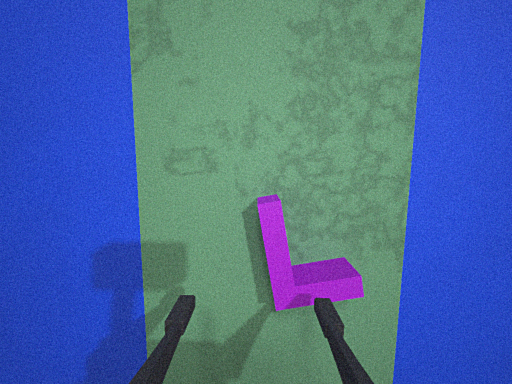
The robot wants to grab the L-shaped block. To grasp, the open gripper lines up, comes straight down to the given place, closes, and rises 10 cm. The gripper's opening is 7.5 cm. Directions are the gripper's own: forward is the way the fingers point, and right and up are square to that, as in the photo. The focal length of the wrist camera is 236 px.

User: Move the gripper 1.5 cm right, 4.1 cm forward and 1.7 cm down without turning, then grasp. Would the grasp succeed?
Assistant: No
